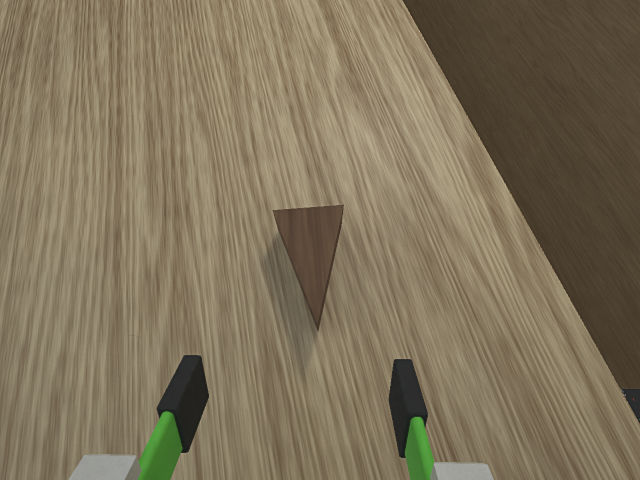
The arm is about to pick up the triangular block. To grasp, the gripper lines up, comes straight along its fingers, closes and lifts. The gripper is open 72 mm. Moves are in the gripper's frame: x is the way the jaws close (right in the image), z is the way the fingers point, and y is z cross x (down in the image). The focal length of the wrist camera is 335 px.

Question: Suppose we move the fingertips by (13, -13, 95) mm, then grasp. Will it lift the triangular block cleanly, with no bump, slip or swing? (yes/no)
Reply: yes

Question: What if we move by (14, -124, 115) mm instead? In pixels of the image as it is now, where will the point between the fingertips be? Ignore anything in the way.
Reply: (335, 40)

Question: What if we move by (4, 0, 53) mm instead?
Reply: (313, 298)

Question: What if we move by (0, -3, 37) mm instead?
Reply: (303, 312)

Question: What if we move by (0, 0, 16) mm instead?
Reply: (300, 348)

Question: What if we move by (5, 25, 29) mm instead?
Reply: (313, 366)

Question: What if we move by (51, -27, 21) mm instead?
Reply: (424, 292)

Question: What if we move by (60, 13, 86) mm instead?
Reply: (403, 286)

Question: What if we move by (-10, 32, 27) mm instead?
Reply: (284, 381)
